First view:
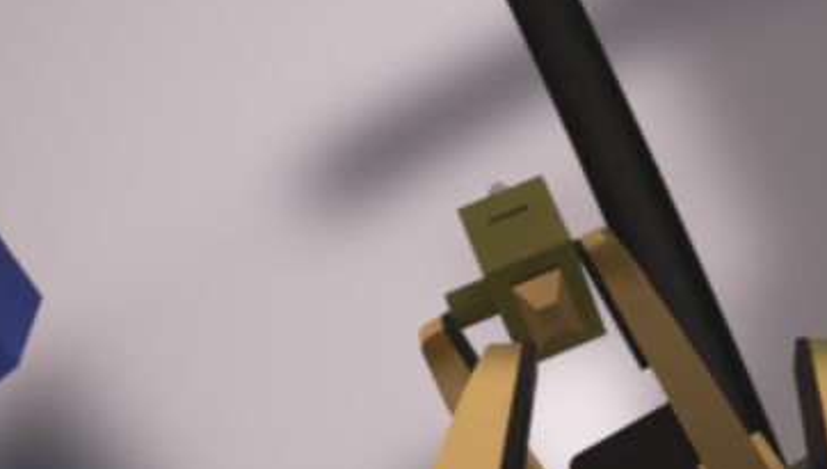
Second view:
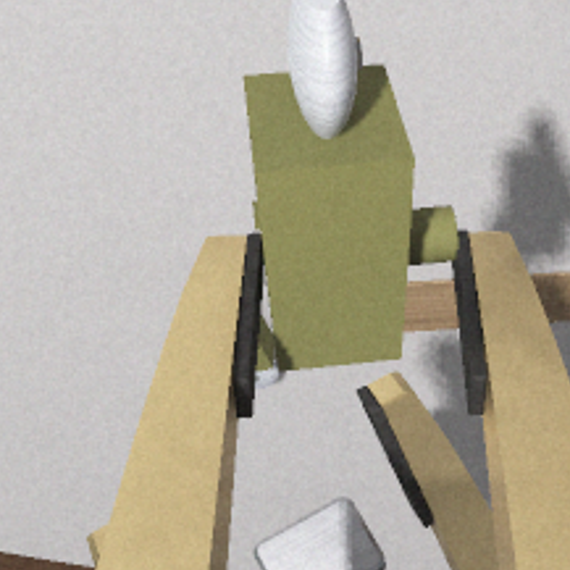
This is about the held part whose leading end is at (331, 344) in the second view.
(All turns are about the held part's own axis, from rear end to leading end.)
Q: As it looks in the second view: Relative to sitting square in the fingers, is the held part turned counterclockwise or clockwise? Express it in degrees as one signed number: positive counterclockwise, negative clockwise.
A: +8
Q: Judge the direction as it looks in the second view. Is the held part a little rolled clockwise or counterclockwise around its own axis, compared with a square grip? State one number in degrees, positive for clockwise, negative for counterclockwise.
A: -8
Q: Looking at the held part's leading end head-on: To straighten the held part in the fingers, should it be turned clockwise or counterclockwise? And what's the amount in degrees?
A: counterclockwise, 8°
